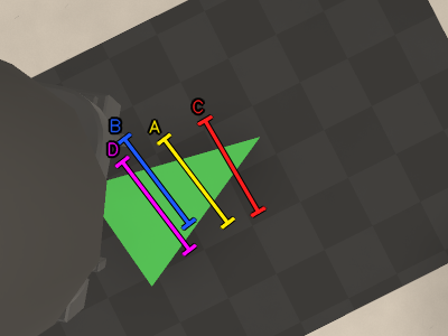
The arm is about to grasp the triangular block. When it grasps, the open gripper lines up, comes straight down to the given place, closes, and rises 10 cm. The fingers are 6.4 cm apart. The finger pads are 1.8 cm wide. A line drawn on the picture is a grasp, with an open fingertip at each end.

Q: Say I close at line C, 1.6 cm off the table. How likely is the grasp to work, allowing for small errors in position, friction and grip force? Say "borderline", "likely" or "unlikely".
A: likely
